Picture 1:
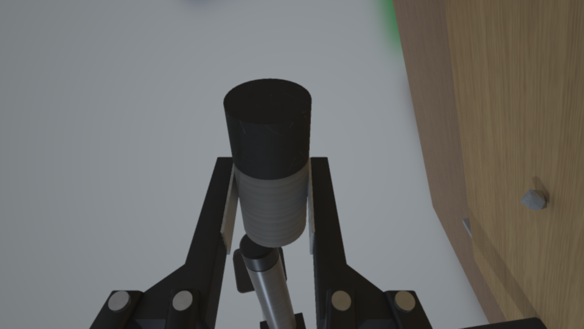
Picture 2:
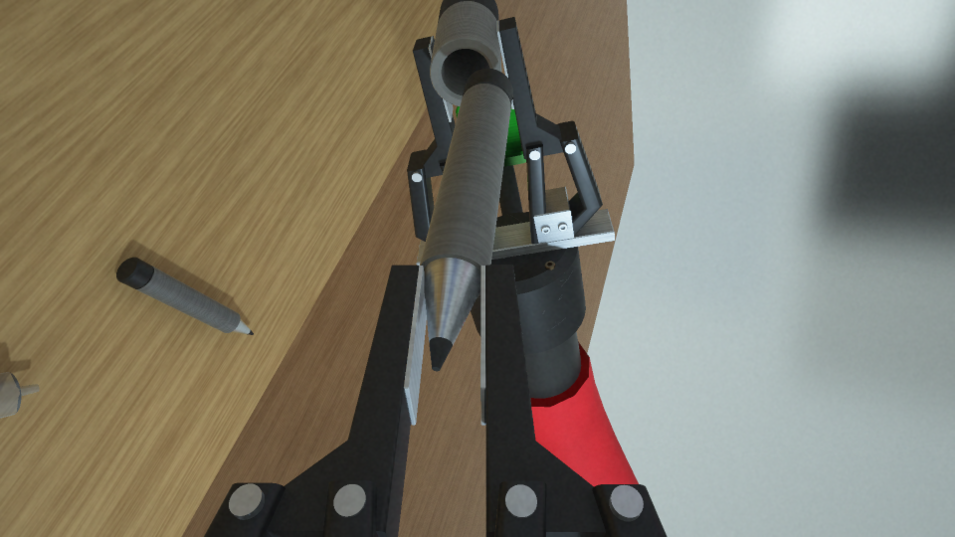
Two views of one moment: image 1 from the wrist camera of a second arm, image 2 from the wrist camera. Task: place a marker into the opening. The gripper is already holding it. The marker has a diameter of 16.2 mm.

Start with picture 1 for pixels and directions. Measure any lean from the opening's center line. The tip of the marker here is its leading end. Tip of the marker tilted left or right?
Left
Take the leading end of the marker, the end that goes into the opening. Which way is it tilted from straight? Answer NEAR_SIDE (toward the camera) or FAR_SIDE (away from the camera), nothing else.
FAR_SIDE
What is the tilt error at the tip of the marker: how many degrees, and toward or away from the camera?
2.3° away from the camera
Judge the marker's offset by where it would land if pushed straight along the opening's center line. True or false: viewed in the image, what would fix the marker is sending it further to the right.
True
